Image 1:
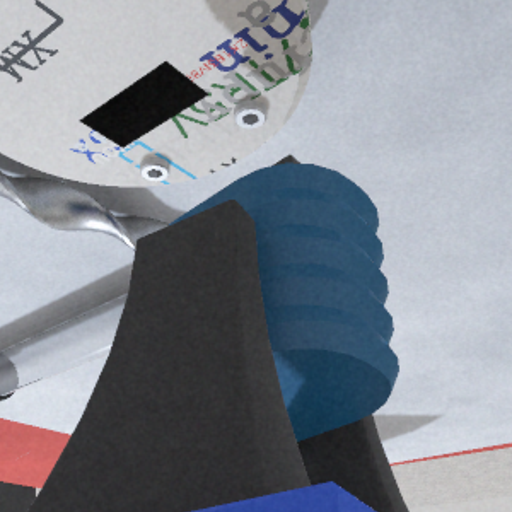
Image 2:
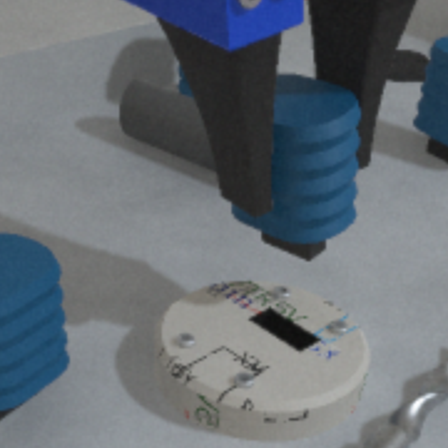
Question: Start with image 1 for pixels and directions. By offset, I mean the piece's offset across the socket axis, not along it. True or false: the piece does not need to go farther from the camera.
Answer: True
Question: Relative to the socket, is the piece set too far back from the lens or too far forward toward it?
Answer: Too far back from the lens, 2.3 mm.
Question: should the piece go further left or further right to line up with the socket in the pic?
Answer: further left
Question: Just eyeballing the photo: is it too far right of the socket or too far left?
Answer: It's too far right.
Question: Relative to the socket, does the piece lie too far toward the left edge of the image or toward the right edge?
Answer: It lies too far toward the right edge.
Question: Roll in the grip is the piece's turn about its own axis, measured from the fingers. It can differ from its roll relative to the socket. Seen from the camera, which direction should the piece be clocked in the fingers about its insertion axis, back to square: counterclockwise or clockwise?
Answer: clockwise
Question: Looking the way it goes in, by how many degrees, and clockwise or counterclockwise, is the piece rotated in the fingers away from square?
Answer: It's rotated 11° counterclockwise away from square.
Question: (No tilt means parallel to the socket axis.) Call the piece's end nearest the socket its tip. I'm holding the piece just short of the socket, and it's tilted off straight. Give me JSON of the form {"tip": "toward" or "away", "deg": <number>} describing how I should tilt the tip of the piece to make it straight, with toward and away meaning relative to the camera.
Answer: {"tip": "toward", "deg": 9}
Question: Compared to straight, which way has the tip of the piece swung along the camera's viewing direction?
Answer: Away from the camera
